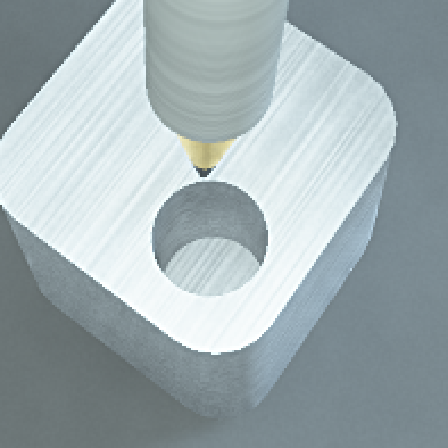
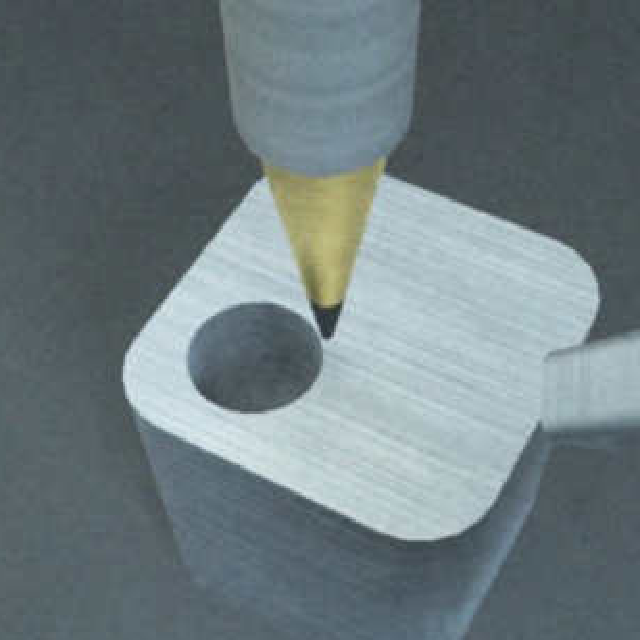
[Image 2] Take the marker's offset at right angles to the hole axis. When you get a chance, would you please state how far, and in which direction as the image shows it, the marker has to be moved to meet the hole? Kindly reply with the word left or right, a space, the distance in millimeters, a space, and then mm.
left 10 mm
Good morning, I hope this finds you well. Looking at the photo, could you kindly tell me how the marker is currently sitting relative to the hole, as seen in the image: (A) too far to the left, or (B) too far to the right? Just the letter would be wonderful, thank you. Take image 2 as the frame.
B
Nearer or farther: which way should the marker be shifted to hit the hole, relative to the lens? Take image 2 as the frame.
Nearer
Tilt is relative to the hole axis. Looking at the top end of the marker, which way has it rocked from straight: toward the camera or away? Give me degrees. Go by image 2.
Toward the camera, 2.7°
